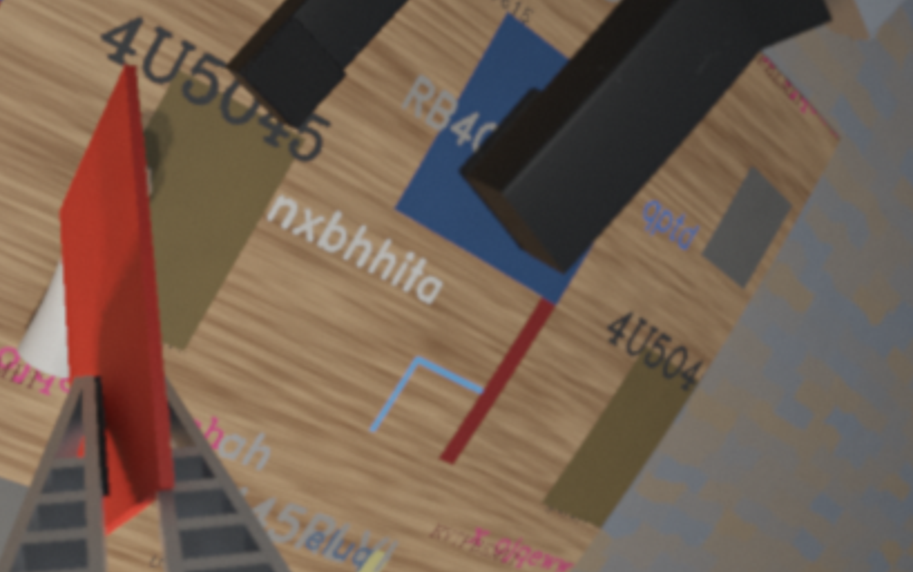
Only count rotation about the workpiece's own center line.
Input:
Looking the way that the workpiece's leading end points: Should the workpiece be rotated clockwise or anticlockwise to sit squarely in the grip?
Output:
Anticlockwise
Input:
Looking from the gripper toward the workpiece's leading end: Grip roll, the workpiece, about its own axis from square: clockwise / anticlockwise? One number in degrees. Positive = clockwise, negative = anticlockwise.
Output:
16
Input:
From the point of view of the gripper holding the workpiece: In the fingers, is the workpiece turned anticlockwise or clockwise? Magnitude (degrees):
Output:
Clockwise, 16°
